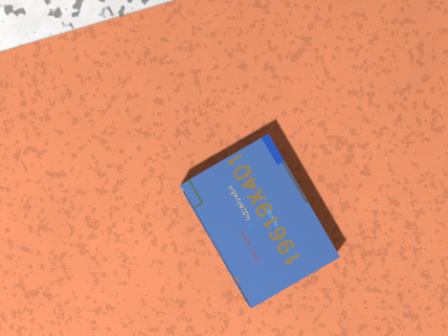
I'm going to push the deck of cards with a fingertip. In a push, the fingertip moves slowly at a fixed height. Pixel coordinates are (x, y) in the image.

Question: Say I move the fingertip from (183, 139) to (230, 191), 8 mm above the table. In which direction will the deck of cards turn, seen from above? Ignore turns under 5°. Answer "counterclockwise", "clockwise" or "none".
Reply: none
